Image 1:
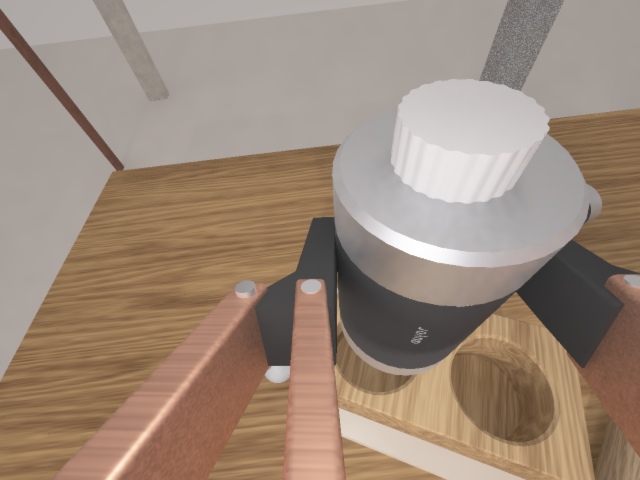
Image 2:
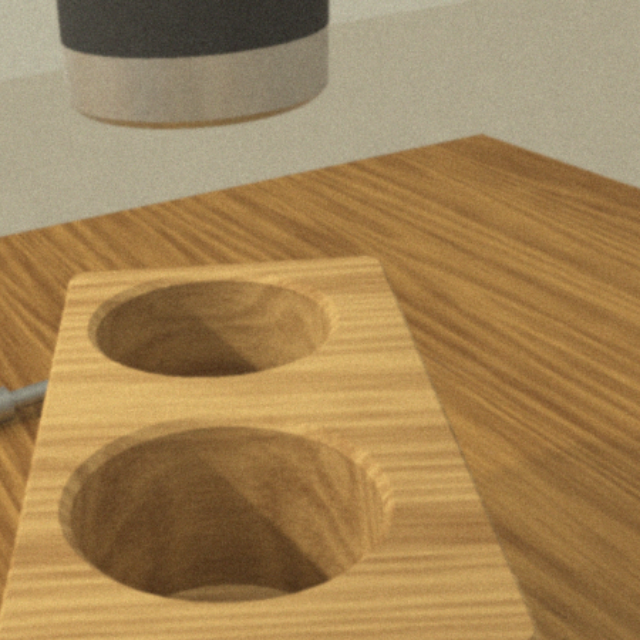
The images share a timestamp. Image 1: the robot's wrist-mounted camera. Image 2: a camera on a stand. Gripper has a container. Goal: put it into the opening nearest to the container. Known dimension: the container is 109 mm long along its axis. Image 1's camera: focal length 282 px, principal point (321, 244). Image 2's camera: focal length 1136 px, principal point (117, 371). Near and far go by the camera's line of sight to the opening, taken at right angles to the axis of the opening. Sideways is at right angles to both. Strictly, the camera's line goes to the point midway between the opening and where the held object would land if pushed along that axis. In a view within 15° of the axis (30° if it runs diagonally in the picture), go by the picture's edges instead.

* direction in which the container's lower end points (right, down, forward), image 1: [0.07, 0.59, 0.81]
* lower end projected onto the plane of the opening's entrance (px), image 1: (383, 348)
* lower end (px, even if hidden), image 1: (395, 316)
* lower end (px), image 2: (196, 95)
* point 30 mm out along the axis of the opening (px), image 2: (206, 204)
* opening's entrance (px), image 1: (375, 344)
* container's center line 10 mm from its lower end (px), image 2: (194, 49)
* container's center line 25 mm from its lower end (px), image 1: (403, 294)
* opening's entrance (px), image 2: (211, 319)
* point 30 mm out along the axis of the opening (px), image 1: (379, 329)

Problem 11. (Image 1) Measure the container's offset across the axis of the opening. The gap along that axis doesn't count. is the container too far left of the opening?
no

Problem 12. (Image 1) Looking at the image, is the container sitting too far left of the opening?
No
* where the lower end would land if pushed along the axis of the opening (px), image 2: (208, 329)
